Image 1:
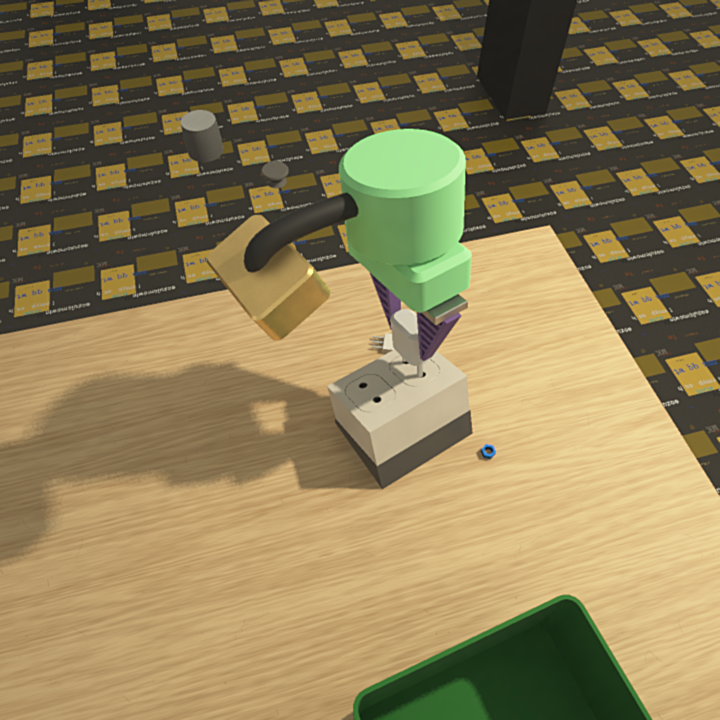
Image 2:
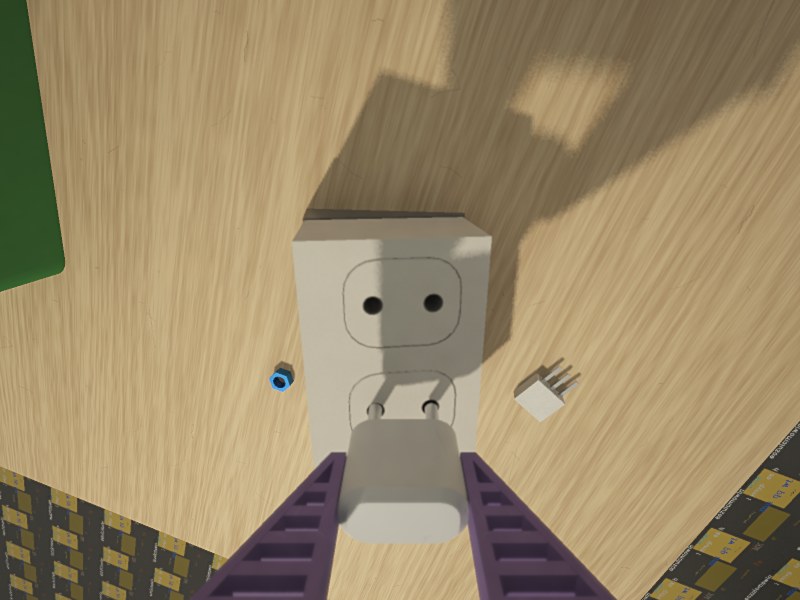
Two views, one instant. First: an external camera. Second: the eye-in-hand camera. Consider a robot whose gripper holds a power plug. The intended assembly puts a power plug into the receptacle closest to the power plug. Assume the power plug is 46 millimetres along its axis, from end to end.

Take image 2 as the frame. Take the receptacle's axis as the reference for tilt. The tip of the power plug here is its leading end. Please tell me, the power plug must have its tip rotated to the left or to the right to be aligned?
To the left.
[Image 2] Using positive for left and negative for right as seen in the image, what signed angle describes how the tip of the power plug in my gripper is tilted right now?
-7°
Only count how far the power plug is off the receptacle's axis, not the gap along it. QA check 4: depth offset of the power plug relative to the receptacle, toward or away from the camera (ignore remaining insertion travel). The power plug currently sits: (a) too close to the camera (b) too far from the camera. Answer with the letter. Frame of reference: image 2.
a
